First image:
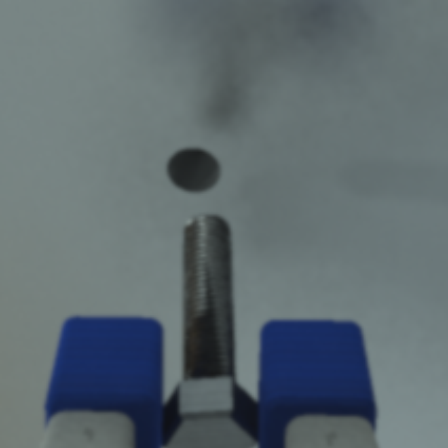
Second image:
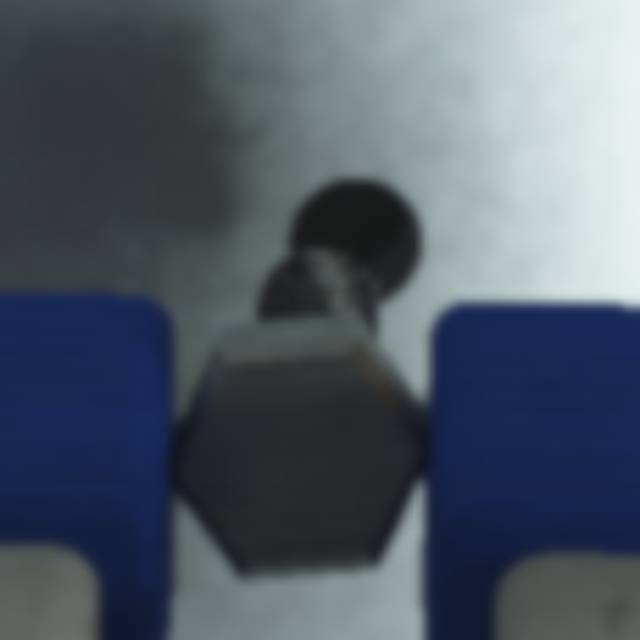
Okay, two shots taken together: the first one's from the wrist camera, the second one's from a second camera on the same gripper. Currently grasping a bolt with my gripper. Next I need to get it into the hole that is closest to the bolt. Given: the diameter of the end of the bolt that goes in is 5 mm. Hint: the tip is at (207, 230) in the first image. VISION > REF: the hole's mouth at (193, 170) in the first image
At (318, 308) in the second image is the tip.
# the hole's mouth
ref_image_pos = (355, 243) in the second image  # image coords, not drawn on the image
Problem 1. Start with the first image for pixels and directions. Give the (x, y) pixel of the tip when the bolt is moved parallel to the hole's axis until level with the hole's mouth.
(215, 169)
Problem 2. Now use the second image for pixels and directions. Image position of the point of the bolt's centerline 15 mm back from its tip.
(308, 381)
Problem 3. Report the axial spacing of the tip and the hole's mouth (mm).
10.7
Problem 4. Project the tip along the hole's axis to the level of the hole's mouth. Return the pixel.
(301, 249)
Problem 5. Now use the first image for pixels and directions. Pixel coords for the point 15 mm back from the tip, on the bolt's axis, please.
(208, 336)
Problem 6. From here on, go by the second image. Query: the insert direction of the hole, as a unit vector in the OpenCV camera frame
[-0.04, -0.26, 0.97]
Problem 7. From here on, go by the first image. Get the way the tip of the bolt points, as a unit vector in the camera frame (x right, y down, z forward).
[0.00, -0.72, 0.69]
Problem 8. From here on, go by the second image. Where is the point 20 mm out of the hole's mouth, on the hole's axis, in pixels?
(397, 359)
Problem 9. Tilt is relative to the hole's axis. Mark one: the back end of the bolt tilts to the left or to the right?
left
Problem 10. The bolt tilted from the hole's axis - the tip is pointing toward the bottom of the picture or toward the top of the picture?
down
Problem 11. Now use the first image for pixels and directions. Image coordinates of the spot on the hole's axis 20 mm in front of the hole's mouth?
(175, 290)
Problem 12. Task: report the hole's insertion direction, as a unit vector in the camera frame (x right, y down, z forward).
[0.09, -0.68, 0.73]
